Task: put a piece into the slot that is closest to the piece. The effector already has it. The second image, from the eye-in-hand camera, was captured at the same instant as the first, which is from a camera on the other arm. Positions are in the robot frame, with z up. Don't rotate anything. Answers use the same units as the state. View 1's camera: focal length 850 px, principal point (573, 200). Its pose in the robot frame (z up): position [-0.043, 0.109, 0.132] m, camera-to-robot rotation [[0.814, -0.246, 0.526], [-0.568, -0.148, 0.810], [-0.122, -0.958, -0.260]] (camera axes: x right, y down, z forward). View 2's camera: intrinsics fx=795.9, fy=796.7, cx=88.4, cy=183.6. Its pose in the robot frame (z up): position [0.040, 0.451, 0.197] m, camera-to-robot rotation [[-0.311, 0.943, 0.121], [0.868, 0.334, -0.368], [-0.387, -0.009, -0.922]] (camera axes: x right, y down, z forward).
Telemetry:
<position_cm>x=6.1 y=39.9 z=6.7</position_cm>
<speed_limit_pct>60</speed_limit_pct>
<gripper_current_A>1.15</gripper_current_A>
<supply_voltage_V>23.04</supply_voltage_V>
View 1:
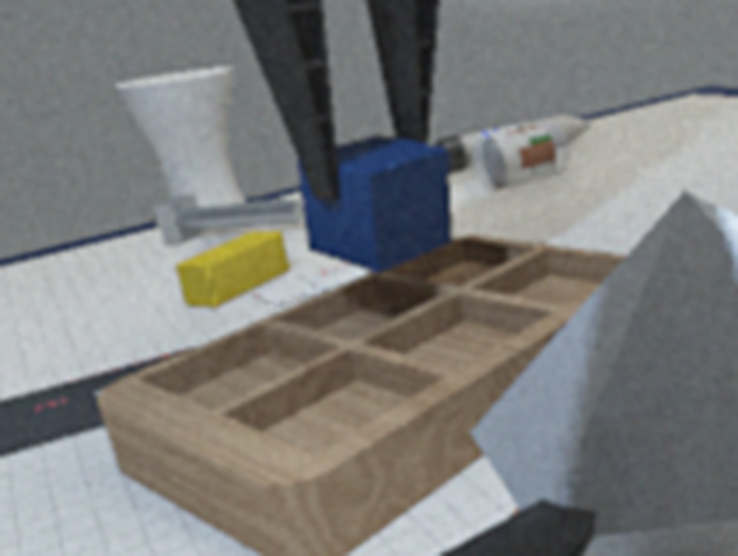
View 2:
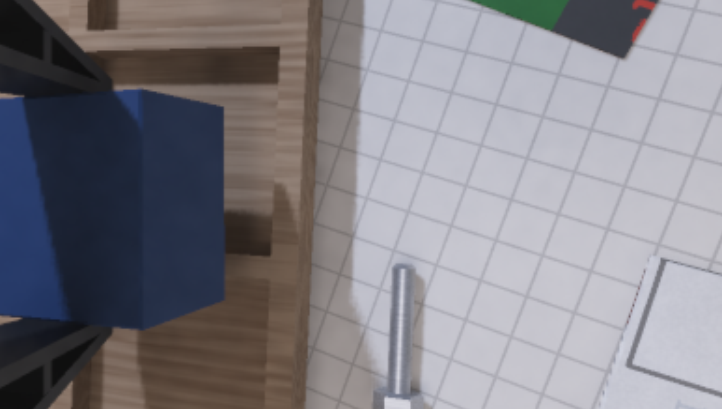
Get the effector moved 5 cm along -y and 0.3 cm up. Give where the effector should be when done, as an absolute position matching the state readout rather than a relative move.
x=6.1 y=34.9 z=7.0
